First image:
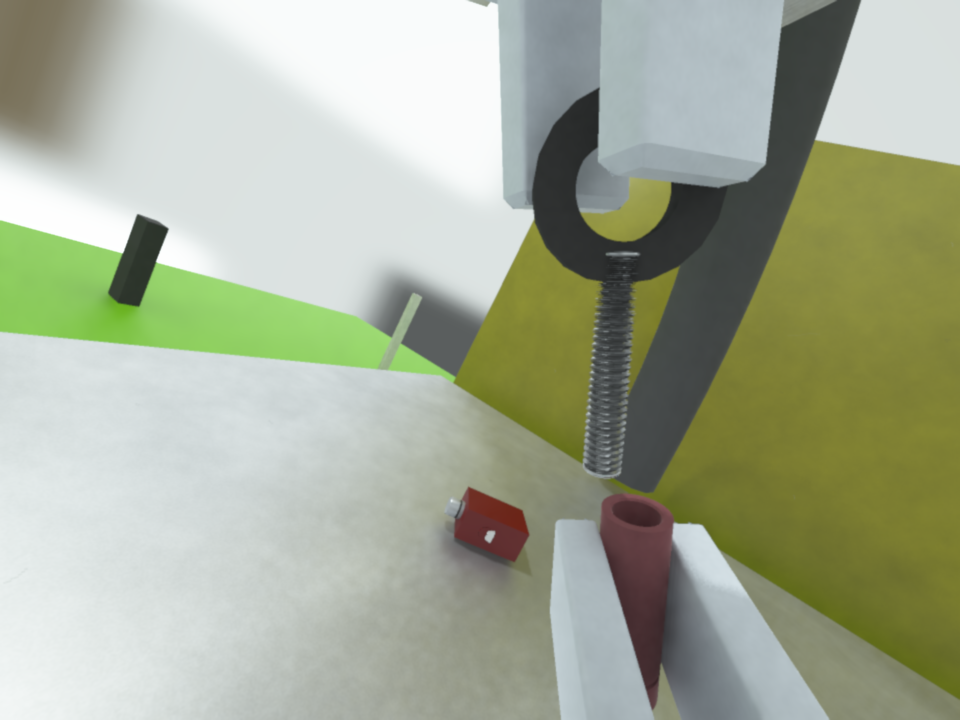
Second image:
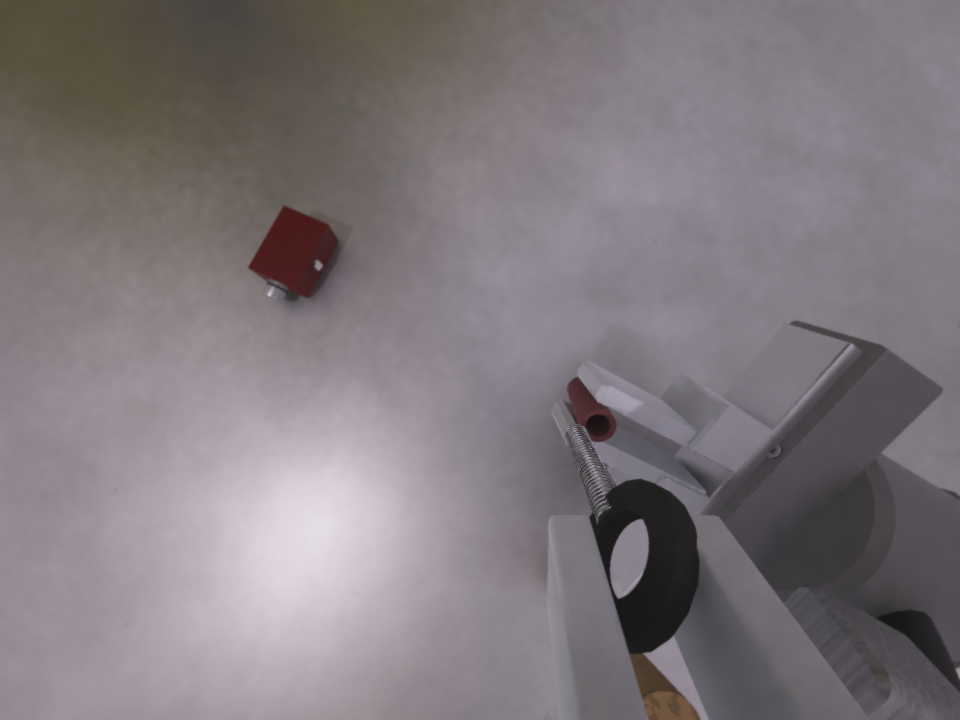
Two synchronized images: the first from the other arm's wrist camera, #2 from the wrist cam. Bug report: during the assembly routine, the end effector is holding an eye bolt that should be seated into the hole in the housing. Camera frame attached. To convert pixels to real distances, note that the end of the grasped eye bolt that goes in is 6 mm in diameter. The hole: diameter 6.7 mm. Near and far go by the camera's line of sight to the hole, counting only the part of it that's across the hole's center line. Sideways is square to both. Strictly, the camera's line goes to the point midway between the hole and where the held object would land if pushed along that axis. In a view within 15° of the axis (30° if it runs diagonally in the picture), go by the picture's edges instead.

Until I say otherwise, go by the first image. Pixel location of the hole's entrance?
[636, 511]

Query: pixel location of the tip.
[601, 469]

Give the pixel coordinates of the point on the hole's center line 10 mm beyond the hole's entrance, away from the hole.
[641, 445]

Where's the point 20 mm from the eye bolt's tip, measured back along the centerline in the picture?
[611, 344]

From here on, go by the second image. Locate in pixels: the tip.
[576, 433]

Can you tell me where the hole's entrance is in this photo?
[598, 426]

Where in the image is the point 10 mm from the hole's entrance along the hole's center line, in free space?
[606, 444]

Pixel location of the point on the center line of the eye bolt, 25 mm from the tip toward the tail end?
[601, 492]

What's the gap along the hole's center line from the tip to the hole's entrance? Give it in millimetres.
3.7 mm

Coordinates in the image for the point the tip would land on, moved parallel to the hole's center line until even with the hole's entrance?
[574, 427]

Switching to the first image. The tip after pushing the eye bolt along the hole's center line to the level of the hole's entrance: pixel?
[600, 490]

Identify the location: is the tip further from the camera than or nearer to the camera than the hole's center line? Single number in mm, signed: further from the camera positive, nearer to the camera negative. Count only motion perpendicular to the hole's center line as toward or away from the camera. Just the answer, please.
4.1

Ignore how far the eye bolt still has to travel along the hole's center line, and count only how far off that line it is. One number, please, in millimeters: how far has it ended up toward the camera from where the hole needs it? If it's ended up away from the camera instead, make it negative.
-4.1 mm

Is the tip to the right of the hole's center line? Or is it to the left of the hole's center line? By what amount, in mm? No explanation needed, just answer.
5.3 mm left

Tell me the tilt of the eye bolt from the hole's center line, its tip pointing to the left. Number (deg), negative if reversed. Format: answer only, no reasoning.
1

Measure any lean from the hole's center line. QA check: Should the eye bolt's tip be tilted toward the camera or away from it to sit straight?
The tip should be tilted 3° toward the camera.

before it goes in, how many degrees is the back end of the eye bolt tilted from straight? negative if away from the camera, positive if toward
+3°

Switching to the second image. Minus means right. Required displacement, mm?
-6.3 mm

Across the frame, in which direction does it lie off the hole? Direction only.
left
